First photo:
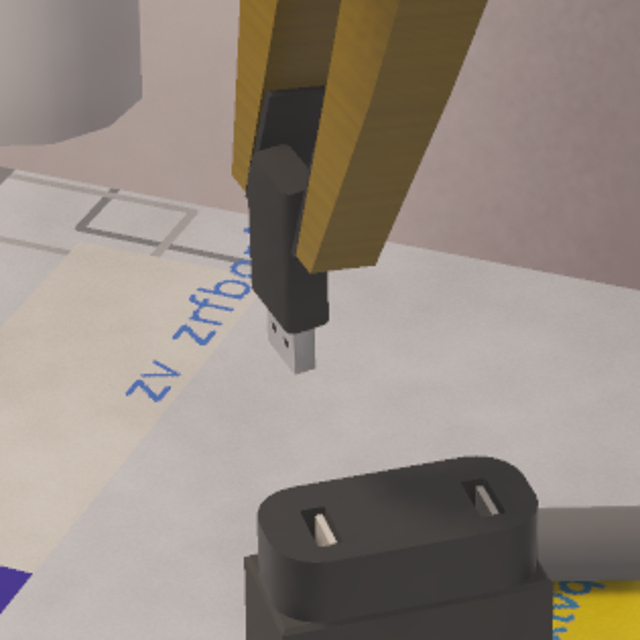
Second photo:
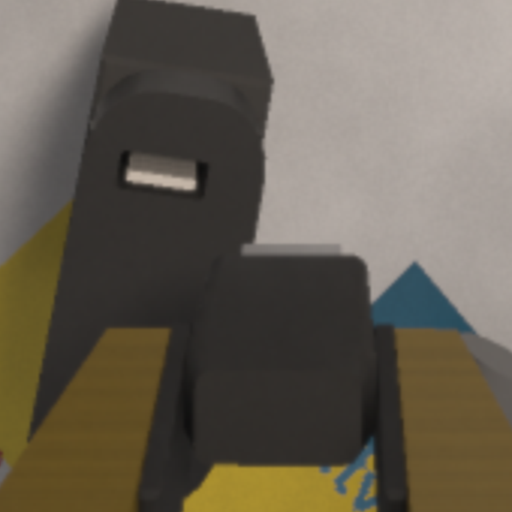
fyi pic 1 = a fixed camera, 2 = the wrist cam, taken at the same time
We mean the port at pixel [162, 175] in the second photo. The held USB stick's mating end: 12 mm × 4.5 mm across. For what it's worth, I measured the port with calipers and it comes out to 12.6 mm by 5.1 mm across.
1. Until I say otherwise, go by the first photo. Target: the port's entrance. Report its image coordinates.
(321, 526)
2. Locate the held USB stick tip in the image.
(291, 354)
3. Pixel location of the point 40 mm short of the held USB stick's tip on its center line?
(286, 185)
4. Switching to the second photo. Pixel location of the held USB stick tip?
(291, 263)
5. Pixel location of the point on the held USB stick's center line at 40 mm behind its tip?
(279, 400)
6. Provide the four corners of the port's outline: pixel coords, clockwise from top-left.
(121, 149), (209, 163), (203, 201), (114, 188)
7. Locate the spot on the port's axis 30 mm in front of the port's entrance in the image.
(158, 254)
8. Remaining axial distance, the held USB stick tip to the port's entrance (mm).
29 mm
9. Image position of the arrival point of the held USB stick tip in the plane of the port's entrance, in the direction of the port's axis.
(274, 186)
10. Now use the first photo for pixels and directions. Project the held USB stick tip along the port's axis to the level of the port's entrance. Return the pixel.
(293, 481)
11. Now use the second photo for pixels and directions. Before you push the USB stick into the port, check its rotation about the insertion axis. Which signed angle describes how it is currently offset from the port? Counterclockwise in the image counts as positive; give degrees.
+9°
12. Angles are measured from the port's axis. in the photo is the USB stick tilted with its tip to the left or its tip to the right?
right
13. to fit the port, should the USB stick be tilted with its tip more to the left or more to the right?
left
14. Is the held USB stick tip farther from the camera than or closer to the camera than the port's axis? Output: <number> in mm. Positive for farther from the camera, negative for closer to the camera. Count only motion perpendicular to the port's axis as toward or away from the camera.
4
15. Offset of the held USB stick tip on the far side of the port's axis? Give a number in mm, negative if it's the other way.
4
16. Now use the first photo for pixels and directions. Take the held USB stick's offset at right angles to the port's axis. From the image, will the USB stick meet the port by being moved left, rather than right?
No
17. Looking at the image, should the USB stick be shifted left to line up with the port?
No
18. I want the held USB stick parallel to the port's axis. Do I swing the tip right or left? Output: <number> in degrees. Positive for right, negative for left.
-1
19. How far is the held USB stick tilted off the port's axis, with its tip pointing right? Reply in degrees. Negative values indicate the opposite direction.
1
